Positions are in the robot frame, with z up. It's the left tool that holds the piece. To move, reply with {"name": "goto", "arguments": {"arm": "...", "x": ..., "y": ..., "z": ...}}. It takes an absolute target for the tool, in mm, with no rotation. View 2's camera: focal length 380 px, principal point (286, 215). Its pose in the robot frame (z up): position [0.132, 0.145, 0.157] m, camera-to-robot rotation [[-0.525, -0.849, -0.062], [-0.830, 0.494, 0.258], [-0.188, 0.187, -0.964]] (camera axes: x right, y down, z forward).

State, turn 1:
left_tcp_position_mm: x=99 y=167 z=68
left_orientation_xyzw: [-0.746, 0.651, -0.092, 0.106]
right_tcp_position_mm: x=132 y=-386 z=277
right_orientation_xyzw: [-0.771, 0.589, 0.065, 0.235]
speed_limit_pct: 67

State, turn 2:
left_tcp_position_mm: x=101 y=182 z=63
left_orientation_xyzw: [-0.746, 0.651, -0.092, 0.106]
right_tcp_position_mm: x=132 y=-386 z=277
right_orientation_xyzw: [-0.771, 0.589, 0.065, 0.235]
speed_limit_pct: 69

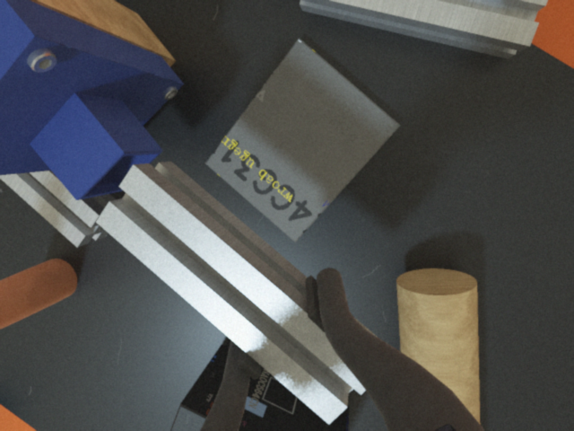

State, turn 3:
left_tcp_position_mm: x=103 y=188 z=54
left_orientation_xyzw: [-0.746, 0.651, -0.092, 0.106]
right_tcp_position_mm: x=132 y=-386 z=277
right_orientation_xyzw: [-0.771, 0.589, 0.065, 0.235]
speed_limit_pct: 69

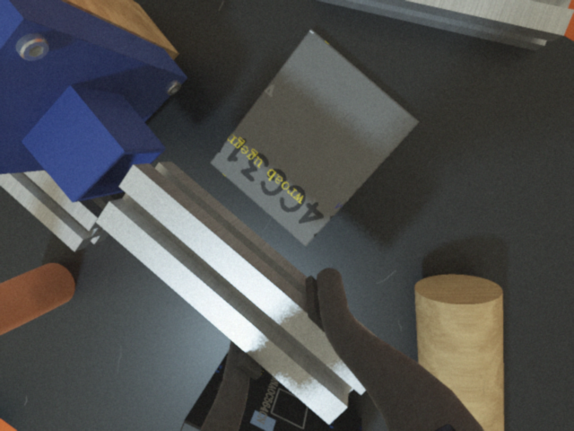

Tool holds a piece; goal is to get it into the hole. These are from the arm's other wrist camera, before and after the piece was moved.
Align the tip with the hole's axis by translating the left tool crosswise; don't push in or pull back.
{"name": "goto", "arguments": {"arm": "left", "x": 102, "y": 193, "z": 46}}

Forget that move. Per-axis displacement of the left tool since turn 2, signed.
x=2 y=6 z=-9
